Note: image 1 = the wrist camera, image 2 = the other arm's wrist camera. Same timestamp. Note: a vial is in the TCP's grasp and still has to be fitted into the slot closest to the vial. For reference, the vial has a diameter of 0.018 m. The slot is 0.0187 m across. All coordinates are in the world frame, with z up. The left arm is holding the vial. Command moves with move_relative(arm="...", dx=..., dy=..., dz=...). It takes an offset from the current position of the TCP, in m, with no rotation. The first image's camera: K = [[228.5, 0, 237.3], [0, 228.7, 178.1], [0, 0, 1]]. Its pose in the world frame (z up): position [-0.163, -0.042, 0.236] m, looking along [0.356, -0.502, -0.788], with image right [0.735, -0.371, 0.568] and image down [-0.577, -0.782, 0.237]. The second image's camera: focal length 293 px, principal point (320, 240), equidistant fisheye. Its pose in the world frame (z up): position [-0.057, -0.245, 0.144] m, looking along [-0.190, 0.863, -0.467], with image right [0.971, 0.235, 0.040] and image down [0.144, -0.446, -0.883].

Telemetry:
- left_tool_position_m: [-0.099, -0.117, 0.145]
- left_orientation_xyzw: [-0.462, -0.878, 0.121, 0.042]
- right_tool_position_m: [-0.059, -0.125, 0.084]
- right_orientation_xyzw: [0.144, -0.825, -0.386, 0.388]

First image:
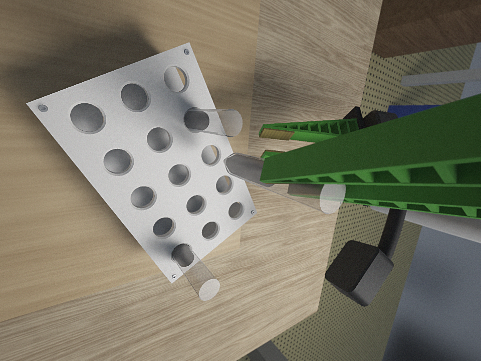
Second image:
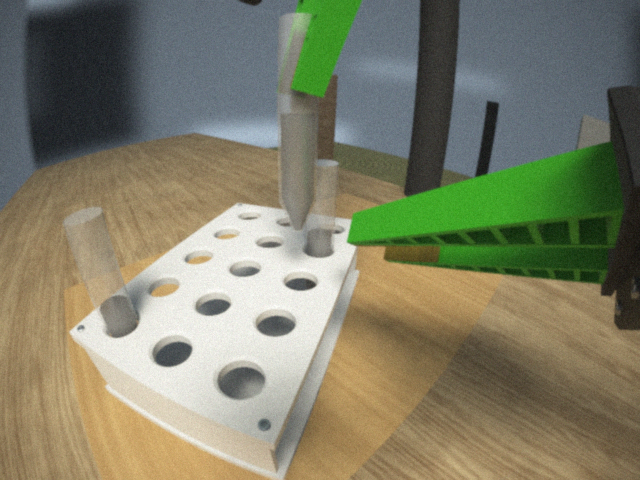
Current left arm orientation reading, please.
[-0.462, -0.878, 0.121, 0.042]
